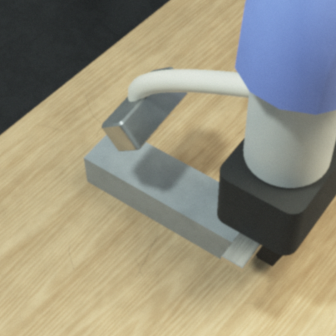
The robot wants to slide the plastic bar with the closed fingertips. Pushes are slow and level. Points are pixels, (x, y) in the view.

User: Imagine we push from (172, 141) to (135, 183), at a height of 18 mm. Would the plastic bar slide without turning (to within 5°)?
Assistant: No
